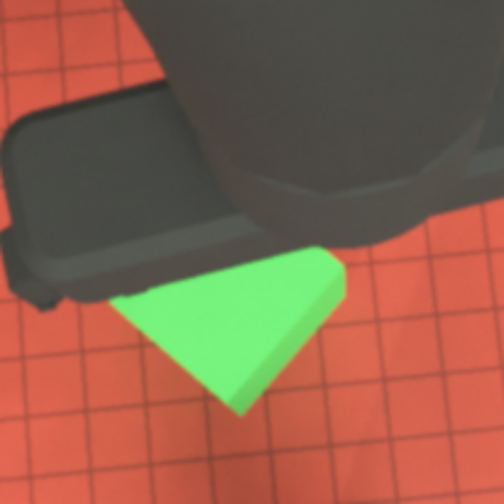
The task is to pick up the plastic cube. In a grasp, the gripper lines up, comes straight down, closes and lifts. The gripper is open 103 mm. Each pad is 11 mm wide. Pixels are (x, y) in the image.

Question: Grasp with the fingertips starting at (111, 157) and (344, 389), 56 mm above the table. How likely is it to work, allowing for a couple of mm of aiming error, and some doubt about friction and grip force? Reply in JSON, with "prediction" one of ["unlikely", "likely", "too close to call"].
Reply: {"prediction": "too close to call"}
